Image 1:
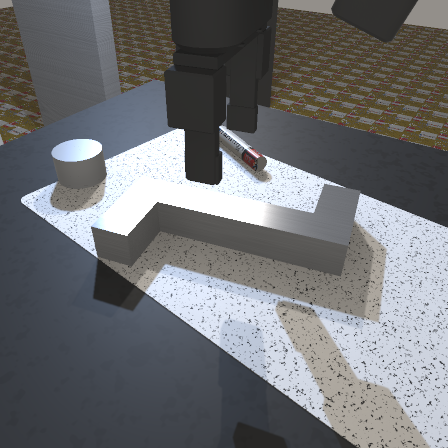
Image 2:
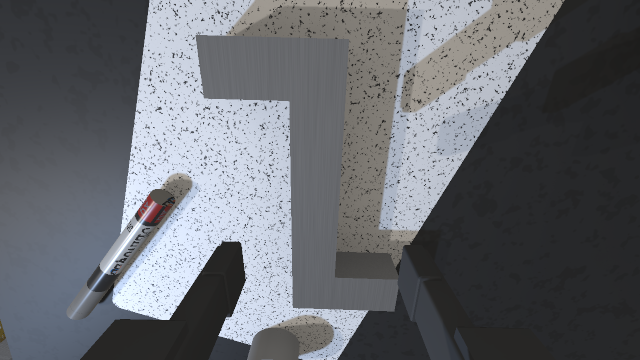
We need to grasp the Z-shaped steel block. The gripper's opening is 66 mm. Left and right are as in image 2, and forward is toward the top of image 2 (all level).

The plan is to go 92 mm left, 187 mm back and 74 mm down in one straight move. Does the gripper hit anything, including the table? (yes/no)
yes
